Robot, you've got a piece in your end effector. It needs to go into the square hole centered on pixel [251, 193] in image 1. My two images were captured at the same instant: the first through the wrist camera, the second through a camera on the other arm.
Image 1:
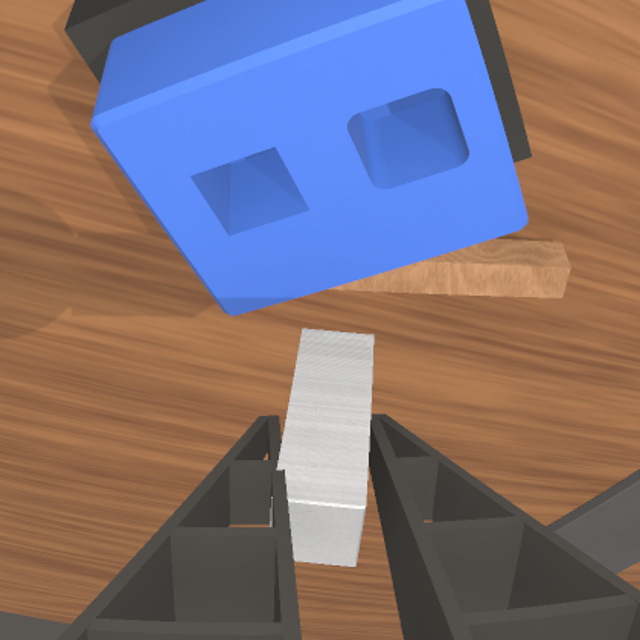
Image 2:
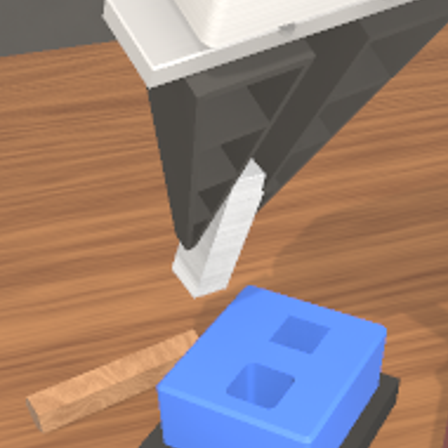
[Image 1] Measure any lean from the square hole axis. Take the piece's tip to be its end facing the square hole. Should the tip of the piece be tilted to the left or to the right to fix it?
The tip should be tilted to the left.
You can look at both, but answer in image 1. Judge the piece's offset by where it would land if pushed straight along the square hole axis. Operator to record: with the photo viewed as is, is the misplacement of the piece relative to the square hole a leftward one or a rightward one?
Rightward
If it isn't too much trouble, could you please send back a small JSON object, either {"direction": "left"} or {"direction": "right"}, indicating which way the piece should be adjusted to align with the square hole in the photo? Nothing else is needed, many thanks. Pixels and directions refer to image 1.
{"direction": "left"}
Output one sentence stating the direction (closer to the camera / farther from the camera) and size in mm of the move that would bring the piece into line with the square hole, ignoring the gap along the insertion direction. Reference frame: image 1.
Move it 41.0 mm closer to the camera.
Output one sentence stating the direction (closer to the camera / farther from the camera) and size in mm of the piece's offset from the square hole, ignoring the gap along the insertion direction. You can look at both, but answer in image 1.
The piece is 41.0 mm farther from the camera.
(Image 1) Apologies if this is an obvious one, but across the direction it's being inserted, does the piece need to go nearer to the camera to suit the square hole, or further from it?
nearer
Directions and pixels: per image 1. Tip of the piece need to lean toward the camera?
Yes
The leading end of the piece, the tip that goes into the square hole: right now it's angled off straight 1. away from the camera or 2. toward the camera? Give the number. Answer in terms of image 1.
1
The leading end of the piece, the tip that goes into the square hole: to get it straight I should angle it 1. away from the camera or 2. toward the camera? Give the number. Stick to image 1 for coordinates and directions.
2
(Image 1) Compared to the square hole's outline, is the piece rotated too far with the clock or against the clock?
with
